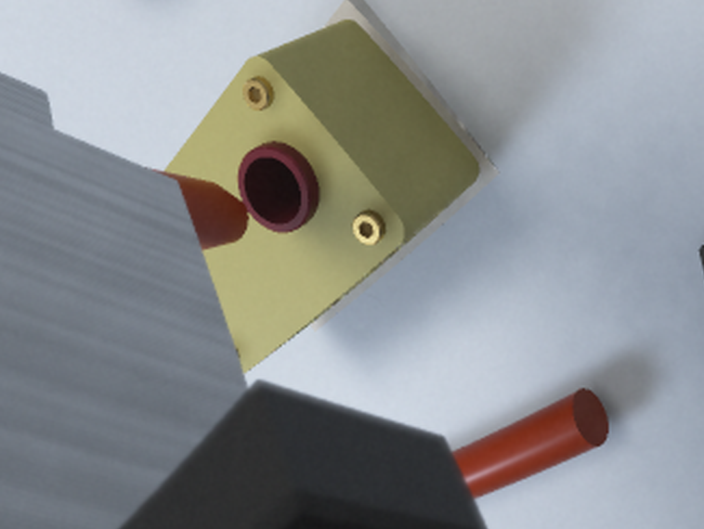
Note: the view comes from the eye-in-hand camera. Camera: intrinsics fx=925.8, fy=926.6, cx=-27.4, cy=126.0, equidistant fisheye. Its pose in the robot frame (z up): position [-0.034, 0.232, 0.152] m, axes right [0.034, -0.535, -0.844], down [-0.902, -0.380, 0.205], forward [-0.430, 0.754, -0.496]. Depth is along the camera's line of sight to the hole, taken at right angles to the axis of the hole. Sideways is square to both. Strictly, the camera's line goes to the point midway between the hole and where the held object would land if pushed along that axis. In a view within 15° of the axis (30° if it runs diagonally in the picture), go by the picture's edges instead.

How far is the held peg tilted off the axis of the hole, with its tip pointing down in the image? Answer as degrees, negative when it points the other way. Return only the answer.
+27
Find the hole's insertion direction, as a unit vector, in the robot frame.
[0.05, 0.09, -0.99]
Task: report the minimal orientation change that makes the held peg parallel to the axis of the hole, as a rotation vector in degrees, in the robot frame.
[15, -24, -1]
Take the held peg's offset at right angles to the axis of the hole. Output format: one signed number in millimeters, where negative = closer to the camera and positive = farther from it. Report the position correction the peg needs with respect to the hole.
-1.3
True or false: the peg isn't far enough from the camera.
False
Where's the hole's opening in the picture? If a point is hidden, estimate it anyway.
[272, 190]
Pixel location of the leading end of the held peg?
[232, 220]
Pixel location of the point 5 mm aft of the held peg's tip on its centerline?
[211, 217]
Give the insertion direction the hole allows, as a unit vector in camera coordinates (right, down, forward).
[0.79, -0.29, 0.54]
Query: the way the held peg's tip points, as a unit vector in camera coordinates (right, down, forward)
[0.85, 0.19, 0.49]
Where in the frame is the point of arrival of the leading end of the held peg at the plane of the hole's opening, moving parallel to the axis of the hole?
[269, 198]
